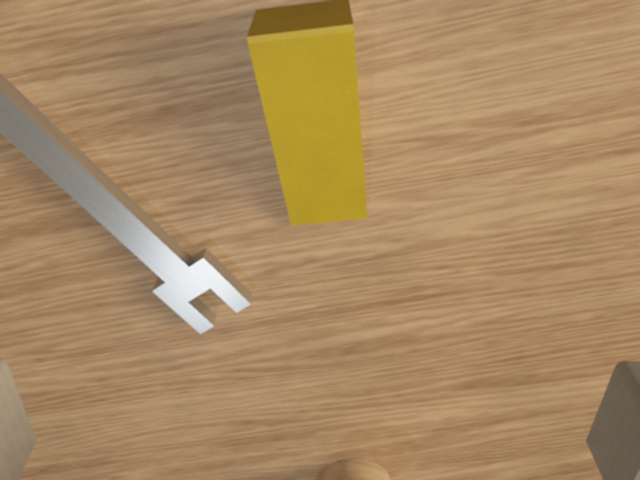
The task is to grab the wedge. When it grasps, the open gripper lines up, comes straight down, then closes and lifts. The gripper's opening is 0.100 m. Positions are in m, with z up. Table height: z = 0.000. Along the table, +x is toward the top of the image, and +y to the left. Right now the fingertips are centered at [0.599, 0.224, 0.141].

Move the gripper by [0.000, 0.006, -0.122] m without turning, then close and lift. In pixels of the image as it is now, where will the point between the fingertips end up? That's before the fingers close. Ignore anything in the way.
[296, 123]

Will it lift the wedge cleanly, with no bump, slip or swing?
Yes.
